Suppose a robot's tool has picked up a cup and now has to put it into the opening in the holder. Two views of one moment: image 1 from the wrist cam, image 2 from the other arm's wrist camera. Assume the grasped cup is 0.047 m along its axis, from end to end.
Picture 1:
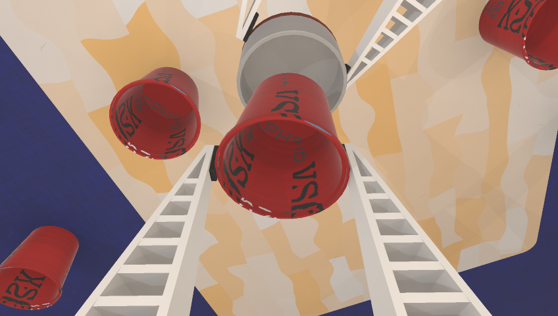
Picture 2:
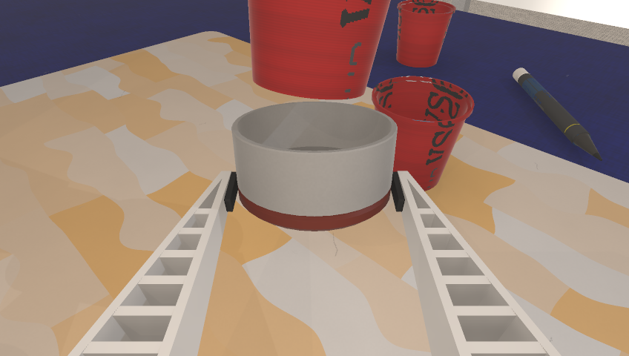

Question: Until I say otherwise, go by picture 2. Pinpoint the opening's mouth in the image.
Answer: (314, 121)
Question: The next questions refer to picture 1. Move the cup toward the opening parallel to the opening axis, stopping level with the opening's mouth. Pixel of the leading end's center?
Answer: (288, 97)
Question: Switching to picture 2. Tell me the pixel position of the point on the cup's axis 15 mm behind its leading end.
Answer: (314, 36)
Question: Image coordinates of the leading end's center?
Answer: (309, 83)
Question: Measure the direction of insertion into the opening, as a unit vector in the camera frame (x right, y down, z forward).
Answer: [0.00, 0.89, 0.45]
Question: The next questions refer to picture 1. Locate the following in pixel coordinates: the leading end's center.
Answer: (289, 109)
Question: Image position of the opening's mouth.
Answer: (291, 86)
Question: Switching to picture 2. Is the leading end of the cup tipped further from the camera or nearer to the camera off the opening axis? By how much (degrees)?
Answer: 0.8 degrees further
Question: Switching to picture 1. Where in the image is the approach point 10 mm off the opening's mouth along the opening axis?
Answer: (292, 97)
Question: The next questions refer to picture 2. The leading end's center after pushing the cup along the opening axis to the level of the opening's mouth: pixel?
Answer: (309, 116)
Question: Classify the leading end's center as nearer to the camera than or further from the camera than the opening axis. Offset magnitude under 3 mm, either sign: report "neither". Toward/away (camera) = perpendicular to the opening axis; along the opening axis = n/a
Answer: further
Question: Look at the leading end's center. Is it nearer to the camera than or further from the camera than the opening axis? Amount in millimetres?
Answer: 6.2 mm further
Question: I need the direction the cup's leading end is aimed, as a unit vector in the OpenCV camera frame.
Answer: [-0.12, 0.88, 0.46]
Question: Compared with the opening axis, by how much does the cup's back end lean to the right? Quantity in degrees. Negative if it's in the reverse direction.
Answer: 6.7
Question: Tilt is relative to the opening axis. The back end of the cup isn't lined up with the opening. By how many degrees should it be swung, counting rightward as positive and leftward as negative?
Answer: -6.7°
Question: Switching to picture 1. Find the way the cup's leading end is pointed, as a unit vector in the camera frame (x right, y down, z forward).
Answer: [0.09, -0.62, 0.78]
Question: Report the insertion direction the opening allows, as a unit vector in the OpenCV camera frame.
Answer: [-0.01, -0.68, 0.74]
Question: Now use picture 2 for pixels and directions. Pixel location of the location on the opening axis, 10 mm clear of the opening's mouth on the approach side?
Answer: (314, 92)
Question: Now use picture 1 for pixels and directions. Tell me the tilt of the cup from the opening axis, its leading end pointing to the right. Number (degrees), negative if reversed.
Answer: 5.1
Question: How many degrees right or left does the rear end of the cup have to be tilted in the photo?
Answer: 5.1° right.
